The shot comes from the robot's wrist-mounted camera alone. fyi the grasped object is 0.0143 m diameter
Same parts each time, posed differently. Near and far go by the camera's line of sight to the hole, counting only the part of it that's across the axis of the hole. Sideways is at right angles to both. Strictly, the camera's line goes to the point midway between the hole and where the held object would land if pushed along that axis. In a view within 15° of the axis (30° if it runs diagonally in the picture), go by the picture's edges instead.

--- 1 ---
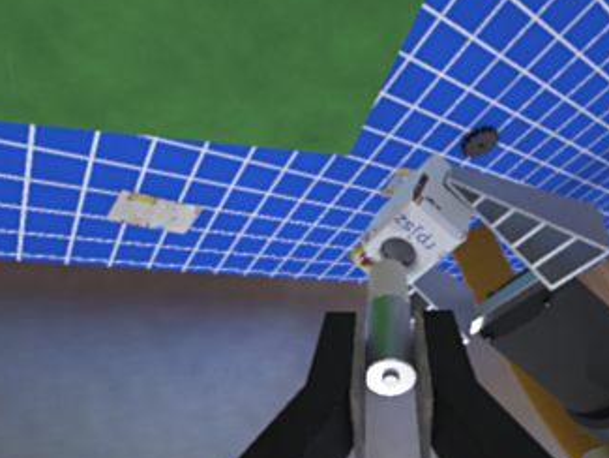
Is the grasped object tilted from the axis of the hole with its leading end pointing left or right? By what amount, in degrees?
16 deg left
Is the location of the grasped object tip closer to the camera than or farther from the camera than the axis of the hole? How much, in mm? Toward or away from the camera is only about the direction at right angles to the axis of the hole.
0.0 mm
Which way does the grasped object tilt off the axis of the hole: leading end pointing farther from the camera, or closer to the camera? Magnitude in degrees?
7 deg farther
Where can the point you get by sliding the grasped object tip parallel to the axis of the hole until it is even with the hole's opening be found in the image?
(396, 255)
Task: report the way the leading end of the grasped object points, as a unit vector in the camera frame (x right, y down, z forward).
[0.00, -0.51, 0.86]

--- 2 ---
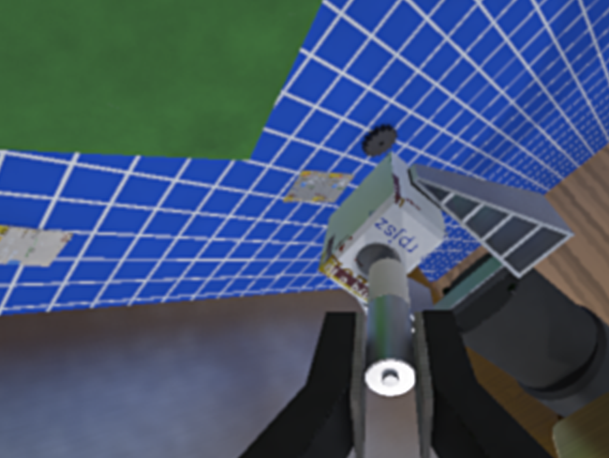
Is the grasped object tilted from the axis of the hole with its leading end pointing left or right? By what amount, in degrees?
0 deg
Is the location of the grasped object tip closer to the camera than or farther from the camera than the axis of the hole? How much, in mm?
3.4 mm farther
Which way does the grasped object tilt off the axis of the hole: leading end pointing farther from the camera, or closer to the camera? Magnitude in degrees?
0 deg
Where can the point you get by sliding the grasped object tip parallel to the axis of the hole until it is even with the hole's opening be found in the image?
(387, 270)
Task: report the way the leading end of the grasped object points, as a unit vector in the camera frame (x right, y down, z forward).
[0.00, -0.51, 0.86]

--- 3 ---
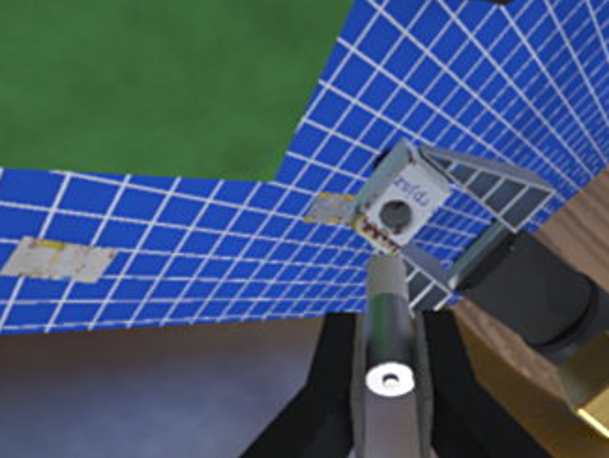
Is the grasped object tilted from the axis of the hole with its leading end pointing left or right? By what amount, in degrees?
0 deg
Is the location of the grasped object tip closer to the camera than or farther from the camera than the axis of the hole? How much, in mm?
2.8 mm farther
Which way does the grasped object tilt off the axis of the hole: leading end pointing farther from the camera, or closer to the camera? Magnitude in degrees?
10 deg closer
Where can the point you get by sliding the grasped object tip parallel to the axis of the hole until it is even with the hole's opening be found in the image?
(385, 222)
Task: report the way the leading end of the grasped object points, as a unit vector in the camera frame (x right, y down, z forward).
[-0.01, -0.57, 0.82]
